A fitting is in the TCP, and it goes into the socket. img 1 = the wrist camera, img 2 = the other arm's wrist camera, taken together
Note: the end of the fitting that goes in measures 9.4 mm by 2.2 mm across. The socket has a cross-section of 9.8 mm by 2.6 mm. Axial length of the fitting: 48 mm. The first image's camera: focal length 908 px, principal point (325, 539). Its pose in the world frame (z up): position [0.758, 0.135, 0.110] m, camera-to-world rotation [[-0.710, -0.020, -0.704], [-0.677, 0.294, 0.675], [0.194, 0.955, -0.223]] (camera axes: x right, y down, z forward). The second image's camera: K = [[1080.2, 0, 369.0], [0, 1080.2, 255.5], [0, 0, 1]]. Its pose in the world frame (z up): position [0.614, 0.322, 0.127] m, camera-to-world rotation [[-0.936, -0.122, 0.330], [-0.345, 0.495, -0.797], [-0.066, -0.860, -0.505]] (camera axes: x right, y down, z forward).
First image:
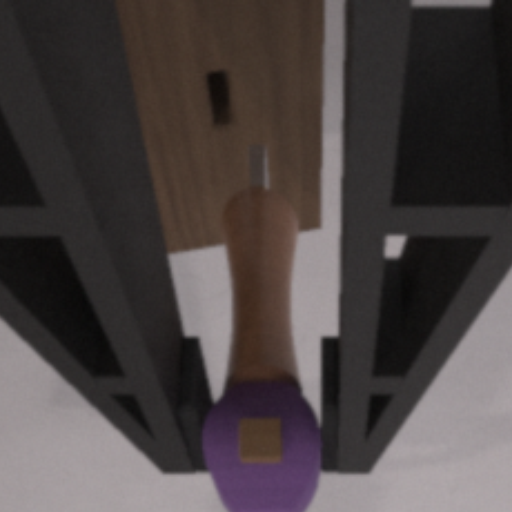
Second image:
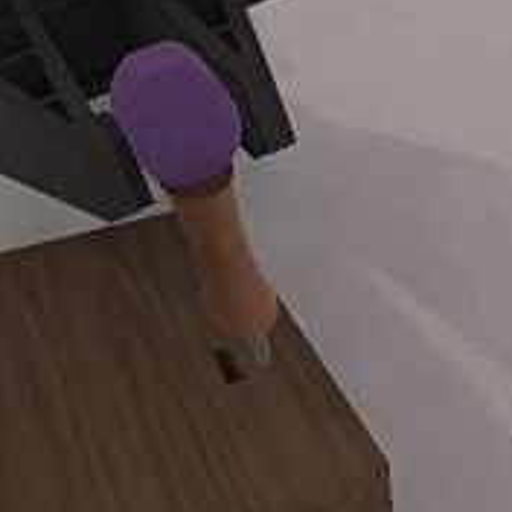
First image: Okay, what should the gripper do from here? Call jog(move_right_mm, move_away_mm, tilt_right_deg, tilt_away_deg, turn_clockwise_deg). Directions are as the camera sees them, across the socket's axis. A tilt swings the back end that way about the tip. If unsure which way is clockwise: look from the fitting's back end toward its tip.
jog(-3.2, -6.6, 9, -1, 0)
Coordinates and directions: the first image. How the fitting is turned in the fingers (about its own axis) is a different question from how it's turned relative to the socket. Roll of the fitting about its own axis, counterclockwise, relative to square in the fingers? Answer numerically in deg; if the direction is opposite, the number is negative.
-1
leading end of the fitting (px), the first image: (259, 166)
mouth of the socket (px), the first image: (220, 101)
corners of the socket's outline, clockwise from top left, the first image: (206, 75), (227, 72), (234, 126), (214, 129)
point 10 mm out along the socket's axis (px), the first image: (234, 170)
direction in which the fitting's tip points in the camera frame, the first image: [-0.03, -0.98, 0.21]
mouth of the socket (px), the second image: (227, 363)
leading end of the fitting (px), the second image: (257, 349)
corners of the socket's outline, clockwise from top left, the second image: (211, 349), (226, 344), (244, 377), (228, 382)
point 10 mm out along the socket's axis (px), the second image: (218, 309)
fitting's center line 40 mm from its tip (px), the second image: (174, 113)
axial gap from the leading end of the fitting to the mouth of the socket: 0.54 cm
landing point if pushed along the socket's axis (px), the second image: (261, 378)
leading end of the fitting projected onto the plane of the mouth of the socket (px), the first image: (251, 131)
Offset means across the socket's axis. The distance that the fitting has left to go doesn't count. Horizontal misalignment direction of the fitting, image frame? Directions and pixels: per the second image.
right
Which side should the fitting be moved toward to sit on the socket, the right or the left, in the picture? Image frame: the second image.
left
